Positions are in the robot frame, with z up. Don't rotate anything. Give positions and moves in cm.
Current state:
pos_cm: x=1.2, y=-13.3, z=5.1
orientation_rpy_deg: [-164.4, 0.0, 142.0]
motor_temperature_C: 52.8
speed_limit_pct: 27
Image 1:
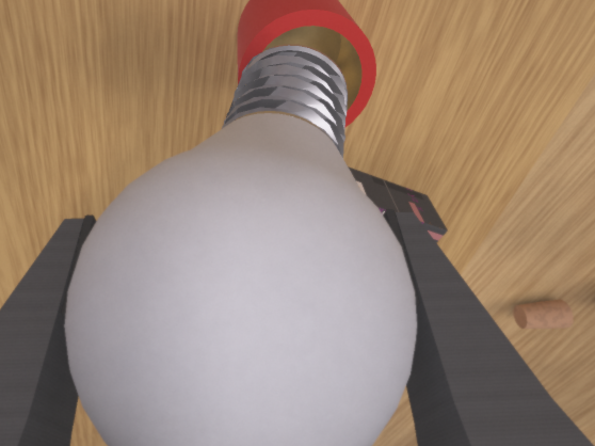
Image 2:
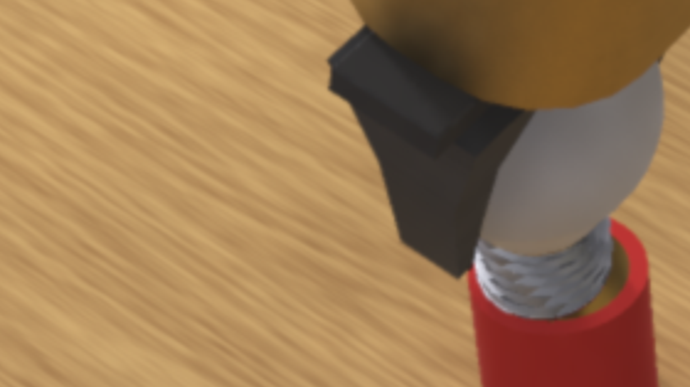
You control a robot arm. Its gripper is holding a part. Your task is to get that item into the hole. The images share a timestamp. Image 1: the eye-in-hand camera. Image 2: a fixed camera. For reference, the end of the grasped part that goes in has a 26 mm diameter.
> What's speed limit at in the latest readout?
27%

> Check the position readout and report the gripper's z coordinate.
5.1 cm
